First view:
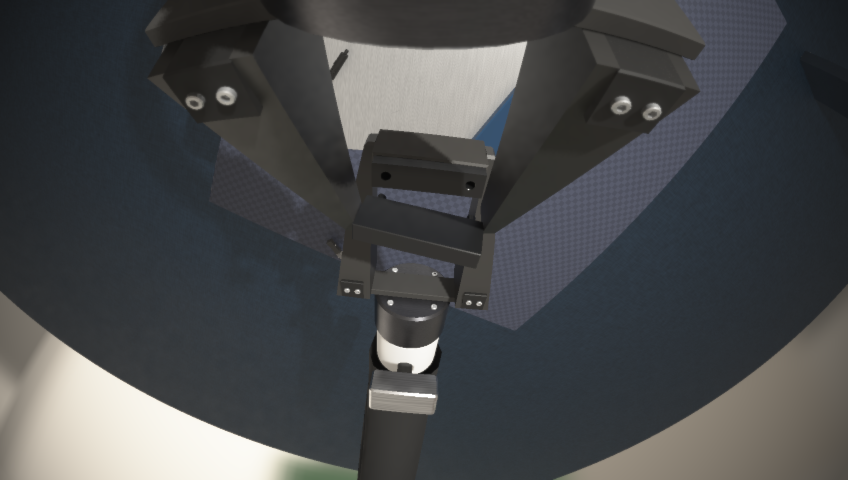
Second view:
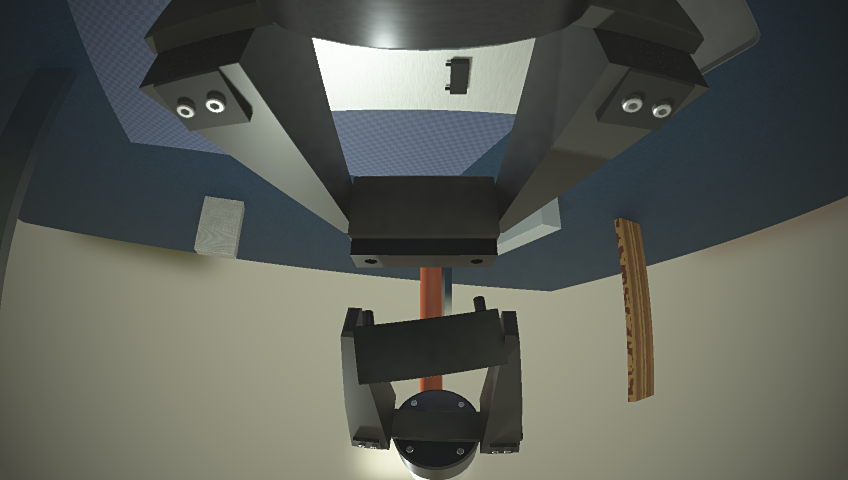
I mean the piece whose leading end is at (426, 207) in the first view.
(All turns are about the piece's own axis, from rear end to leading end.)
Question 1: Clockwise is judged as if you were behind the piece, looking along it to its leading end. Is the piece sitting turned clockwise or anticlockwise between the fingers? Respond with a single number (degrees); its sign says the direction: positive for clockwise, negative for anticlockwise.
7

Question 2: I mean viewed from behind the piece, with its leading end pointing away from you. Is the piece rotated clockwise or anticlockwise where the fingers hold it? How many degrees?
clockwise, 7°

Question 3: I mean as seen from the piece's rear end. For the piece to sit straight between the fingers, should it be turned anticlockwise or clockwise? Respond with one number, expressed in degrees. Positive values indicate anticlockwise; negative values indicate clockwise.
7

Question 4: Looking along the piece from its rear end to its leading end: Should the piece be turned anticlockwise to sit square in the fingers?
yes
